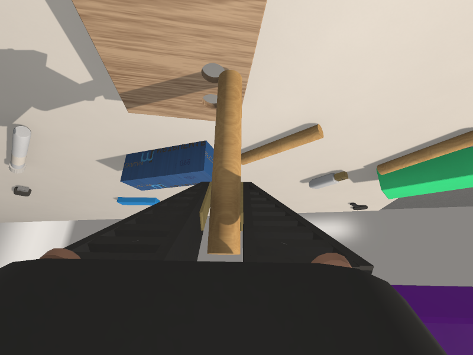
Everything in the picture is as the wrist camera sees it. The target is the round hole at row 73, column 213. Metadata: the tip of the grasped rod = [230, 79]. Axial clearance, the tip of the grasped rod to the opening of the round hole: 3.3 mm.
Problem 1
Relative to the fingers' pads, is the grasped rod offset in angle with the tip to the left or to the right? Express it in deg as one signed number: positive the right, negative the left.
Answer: 0
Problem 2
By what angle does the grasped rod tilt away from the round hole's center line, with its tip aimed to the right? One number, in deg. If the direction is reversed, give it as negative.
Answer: 0
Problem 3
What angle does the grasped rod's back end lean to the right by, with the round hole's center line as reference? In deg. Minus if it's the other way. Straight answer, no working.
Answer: 0
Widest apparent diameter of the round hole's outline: 25 px
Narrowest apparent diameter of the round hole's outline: 19 px
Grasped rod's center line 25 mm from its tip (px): [228, 124]
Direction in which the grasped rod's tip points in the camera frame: [0.02, -0.93, 0.37]
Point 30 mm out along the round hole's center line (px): [209, 127]
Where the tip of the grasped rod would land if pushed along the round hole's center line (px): [230, 74]
